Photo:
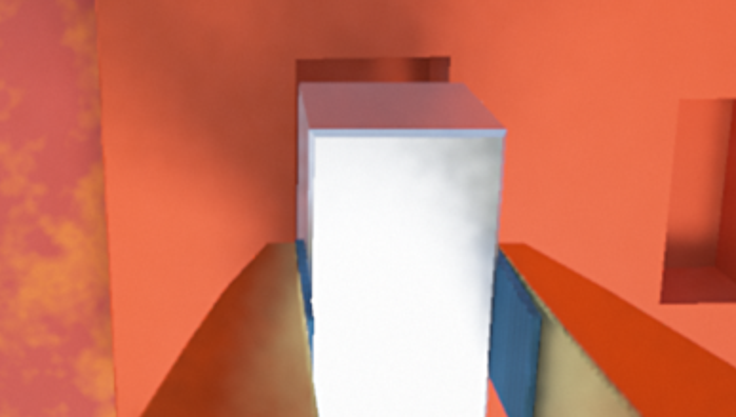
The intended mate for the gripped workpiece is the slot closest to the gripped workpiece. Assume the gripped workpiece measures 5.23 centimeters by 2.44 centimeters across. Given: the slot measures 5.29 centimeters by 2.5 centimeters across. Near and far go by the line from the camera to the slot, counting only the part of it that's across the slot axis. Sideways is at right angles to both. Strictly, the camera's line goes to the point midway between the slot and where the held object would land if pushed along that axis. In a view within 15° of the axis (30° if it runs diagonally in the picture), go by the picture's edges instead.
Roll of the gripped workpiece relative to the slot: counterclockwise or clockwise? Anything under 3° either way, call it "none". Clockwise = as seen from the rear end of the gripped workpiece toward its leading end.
none
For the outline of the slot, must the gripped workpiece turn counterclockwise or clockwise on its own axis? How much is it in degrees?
counterclockwise, 0.4°
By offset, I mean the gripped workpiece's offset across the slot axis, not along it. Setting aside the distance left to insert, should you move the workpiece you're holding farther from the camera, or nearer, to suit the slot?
Nearer
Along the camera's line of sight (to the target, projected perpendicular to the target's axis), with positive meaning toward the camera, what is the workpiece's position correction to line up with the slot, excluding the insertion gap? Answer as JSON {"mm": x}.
{"mm": 0.8}
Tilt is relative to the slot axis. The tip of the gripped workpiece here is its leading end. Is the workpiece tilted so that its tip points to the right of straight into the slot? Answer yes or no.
yes
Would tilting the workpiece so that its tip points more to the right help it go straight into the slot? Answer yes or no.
no
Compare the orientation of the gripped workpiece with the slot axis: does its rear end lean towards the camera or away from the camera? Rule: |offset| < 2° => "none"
none
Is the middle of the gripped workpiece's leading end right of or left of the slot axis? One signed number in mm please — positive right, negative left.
-1.1
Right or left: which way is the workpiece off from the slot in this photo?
It's off to the left.
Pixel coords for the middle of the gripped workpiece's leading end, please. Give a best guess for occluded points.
(374, 240)
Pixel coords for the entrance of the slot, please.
(370, 211)
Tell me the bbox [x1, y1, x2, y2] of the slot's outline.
[295, 56, 450, 355]
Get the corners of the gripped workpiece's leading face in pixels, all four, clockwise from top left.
(303, 86), (456, 85), (439, 382), (300, 381)
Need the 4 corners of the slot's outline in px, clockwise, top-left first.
(295, 59), (450, 56), (439, 351), (295, 355)
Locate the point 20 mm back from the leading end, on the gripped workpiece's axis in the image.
(400, 319)
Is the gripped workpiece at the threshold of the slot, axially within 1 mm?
no
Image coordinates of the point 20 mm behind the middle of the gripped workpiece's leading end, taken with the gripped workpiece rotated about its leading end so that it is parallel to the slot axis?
(404, 316)
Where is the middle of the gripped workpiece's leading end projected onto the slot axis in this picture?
(379, 233)
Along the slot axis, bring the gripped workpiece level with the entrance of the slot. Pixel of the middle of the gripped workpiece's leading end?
(365, 217)
